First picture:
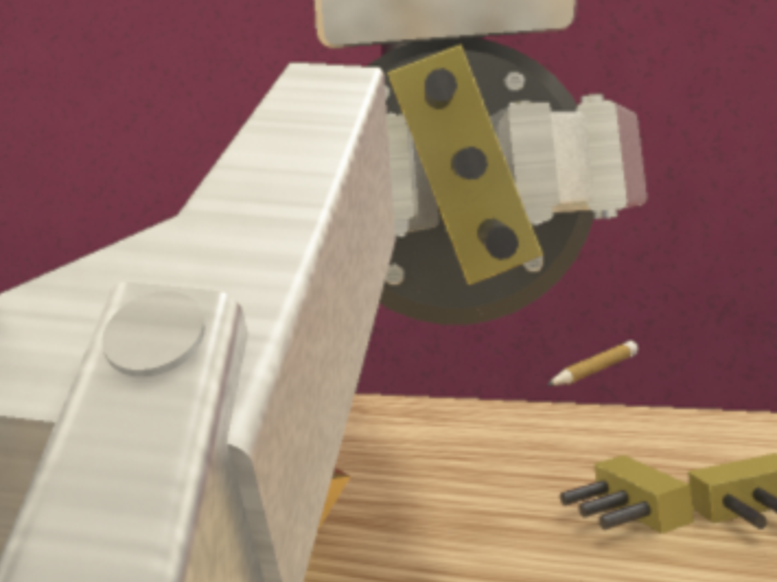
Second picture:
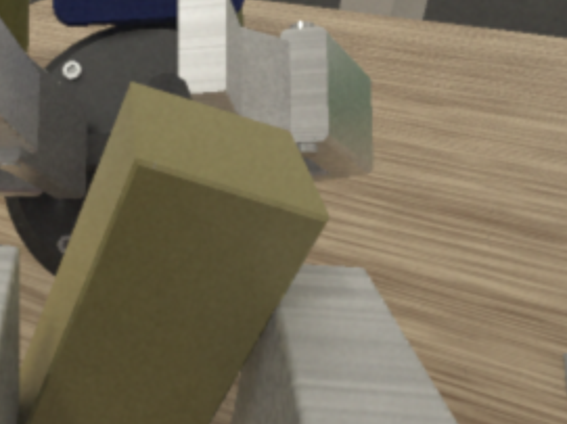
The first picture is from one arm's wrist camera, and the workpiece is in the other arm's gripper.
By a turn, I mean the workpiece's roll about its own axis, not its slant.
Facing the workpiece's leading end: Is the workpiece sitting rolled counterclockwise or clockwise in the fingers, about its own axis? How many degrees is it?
16.0 degrees counterclockwise

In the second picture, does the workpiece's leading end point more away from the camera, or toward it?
away
